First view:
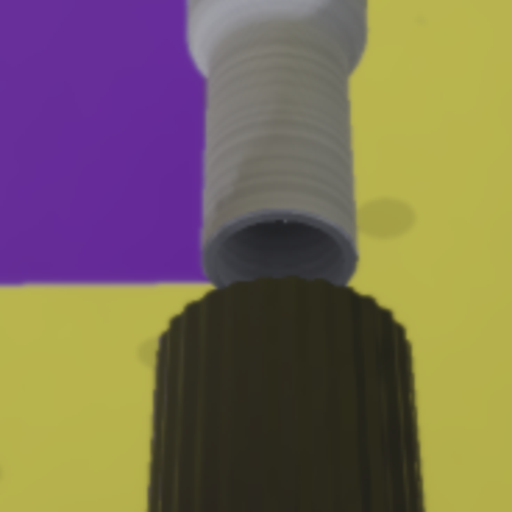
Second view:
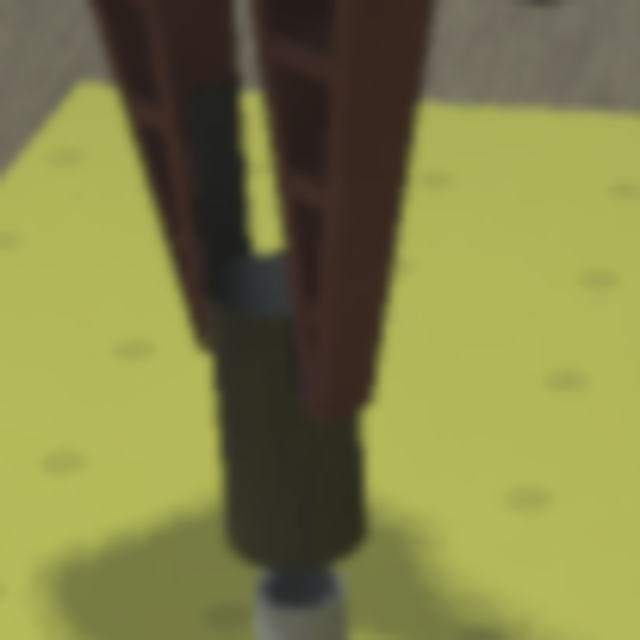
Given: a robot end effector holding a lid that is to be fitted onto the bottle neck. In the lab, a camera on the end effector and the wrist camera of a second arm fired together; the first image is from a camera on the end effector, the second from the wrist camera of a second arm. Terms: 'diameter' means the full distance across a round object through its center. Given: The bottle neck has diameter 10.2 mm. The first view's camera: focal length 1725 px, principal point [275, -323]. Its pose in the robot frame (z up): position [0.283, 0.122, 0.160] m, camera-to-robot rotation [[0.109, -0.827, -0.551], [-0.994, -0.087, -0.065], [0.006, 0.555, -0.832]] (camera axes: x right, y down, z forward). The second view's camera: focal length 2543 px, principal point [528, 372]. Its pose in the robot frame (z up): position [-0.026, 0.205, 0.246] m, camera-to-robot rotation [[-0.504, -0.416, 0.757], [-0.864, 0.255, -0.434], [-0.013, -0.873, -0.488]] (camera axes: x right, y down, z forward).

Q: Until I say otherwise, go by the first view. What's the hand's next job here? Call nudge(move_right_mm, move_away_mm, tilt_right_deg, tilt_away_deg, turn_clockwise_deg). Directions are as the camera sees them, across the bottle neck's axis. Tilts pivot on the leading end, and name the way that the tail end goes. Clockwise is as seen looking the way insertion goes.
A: nudge(-0.2, 0.0, 0, 0, 0)
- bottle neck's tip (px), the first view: [279, 262]
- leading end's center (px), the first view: [284, 357]
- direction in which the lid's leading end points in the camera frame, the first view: [-0.01, -0.55, 0.83]
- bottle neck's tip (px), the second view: [299, 586]
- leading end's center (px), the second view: [297, 533]
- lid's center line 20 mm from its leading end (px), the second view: [286, 373]
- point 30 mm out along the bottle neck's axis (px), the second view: [283, 348]
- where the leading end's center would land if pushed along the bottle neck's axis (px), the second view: [301, 585]
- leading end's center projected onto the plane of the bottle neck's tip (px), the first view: [282, 263]
